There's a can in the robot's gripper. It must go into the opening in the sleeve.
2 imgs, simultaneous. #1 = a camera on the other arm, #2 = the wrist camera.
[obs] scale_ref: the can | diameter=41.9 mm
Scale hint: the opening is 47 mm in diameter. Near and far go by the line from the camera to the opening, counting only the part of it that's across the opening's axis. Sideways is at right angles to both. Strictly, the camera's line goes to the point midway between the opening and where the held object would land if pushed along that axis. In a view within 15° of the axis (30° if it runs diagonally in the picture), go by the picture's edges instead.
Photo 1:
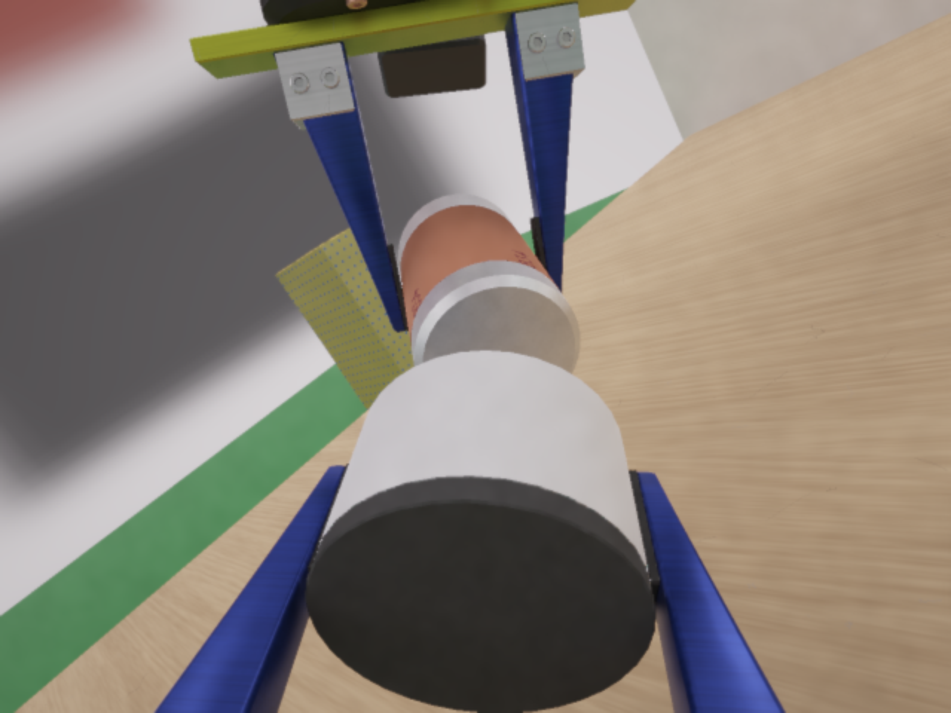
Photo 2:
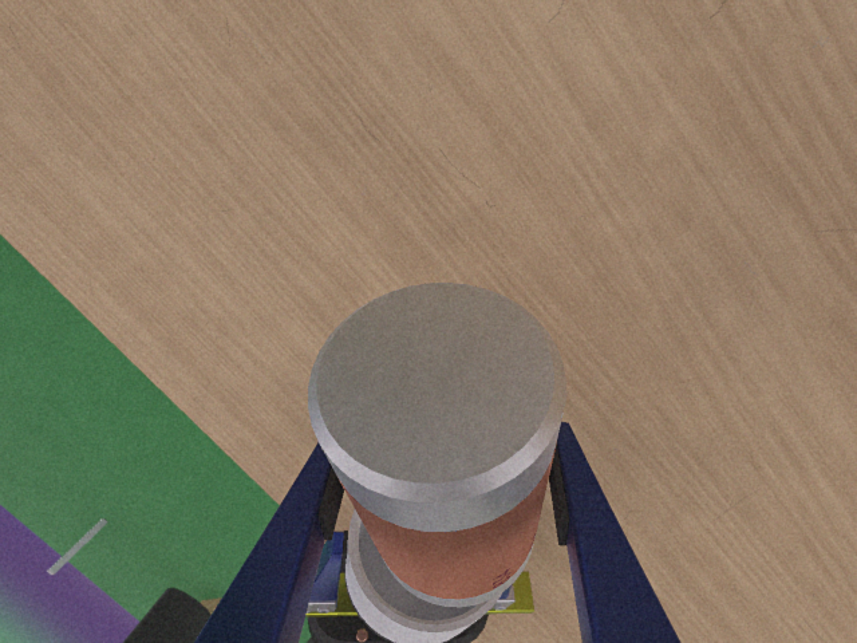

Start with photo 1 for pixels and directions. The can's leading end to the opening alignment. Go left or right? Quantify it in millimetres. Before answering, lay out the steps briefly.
Leading end at (500, 358), opening at (490, 461)
Gap along the axis ≈ 31.6 mm
Pushed straight in, it lands at (493, 443)
Its miss has a component of 1.9 px right
Scale that way ≈ 4.94 px/mm
Offset = 1.9 / 4.94 = 0.4 mm
So: Left, 0.4 mm
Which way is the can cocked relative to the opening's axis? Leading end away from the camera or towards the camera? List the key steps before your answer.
Leading end at (500, 358)
50 mm back along its center line: (468, 279)
If it were straight, that would be at (506, 272)
The difference has a component of 7.2 px away from the camera
At about 2.92 px/mm, that's 7.2 / 2.92 = 2.5 mm
Its back end leans asin(2.5 / 50) = 3° that way, so its leading end points towards the camera
So: Towards
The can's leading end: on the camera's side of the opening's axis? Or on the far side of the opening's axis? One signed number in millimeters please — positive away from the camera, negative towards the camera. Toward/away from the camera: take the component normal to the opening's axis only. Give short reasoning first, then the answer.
Photo 1: leading end at (500, 358), opening at (490, 461)
Photo 2: leading end at (455, 523), opening at (432, 537)
Let g be the gap along the axis, d the offset away from photo 1's camera, and s the offset to the right in photo 1
s ≈ 0.4 mm
In photo 1 it looks 25.1 mm out along the axis: 0.68 g - 0.74 d = 25.1
In photo 2 it looks 6.4 mm out along the axis: 0.32 g + 0.76 d + 0.57 s = 6.4
Solving: g = 31.4 mm, d = -5.1 mm
So: -5.1
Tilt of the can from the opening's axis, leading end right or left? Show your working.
Leading end at (500, 358)
50 mm back along its center line: (468, 279)
If it were straight, that would be at (506, 272)
The difference has a component of 37.5 px left
At about 3.18 px/mm, that's 37.5 / 3.18 = 11.8 mm
Its back end leans asin(11.8 / 50) = 14° that way, so its leading end points right
So: Right
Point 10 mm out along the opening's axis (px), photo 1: (492, 430)
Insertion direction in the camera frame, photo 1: [-0.08, 0.56, -0.83]
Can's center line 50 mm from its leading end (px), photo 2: (443, 437)
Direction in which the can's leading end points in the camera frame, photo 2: [0.09, 0.61, 0.79]
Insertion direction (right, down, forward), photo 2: [-0.15, 0.59, 0.79]
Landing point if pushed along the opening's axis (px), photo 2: (435, 554)
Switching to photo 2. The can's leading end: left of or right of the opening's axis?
Right
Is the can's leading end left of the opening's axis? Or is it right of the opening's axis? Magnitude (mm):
Right, 3.5 mm
